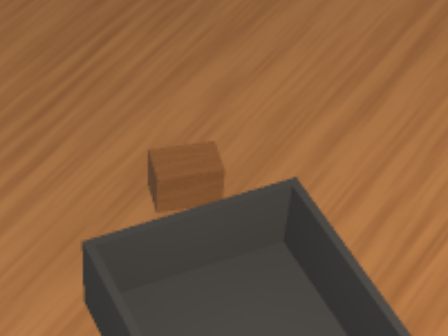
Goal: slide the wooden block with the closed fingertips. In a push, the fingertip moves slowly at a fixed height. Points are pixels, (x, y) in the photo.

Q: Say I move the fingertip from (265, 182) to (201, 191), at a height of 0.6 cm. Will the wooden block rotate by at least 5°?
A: Yes.
